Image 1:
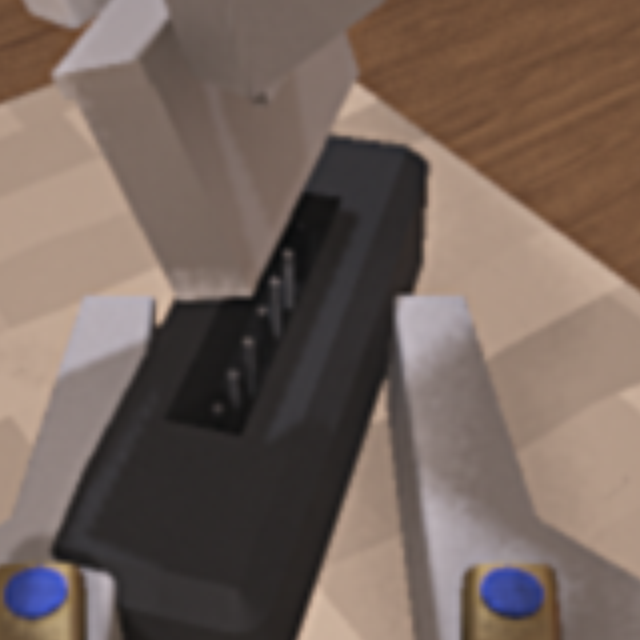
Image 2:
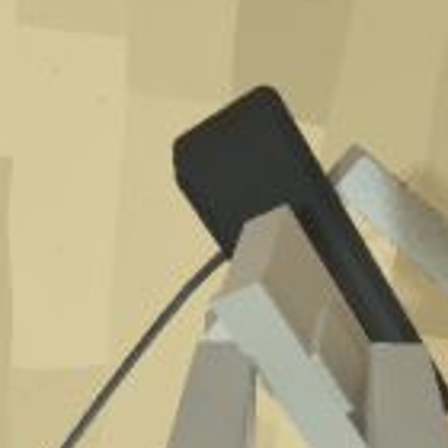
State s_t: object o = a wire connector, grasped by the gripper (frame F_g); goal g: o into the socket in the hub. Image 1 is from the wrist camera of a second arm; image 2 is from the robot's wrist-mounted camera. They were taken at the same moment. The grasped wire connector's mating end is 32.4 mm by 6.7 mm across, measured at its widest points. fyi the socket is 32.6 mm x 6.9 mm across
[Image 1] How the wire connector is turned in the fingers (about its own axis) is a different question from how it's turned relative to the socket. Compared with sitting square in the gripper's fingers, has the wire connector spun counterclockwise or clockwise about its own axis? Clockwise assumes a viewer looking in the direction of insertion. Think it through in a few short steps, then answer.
Across its leading end, its midline runs from (243, 183) to (311, 175)
Square in the fingers, that would run from (254, 171) to (301, 187)
So it's rolled about 30° counterclockwise
Answer: counterclockwise

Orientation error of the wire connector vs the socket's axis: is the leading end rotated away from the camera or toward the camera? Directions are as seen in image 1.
toward

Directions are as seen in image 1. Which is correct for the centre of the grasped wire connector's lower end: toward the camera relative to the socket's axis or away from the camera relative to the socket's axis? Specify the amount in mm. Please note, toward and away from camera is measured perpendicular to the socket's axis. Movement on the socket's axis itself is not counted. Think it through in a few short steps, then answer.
Image 1: leading end at (277, 179), socket at (261, 299)
Image 2: leading end at (323, 304), socket at (320, 298)
Let g be the gap along the axis, d the offset away from image 1's camera, and s the offset to the right in image 1
s ≈ 2.1 mm
In image 1 it looks 10.4 mm out along the axis: 0.73 g + 0.68 d - 0.01 s = 10.4
In image 2 it looks 0.8 mm out along the axis: 0.43 g - 0.78 d - 0.44 s = 0.8
Solving: g = 10.8 mm, d = 3.7 mm
Answer: 3.7 mm away

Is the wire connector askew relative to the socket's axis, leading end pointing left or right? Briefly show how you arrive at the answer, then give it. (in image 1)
Leading end at (277, 179)
10 mm back along its center line: (236, 80)
If it were straight, that would be at (272, 80)
The difference has a component of 35.3 px left
At about 12.14 px/mm, that's 35.3 / 12.14 = 2.9 mm
Its back end leans asin(2.9 / 10) = 17° that way, so its leading end points right
Answer: right

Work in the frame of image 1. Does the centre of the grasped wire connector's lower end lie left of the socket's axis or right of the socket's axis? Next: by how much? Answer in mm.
2.1 mm right

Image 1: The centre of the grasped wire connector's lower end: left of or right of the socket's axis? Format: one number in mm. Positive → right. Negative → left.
+2.1
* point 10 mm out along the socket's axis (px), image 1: (255, 214)
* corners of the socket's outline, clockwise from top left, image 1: (277, 187), (343, 197), (241, 436), (163, 420)
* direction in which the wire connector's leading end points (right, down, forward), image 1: [0.34, 0.71, 0.61]
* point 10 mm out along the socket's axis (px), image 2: (331, 326)
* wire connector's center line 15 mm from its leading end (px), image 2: (310, 365)
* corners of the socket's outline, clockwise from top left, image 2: (247, 226), (287, 201), (386, 363), (350, 384)
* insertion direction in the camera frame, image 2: [-0.16, -0.51, 0.85]
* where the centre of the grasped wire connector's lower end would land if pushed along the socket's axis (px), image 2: (311, 275)
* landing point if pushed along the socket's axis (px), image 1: (282, 271)

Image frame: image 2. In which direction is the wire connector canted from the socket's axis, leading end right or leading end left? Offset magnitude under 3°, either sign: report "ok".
right

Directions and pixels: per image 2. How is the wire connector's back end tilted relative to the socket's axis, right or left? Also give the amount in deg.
18° left
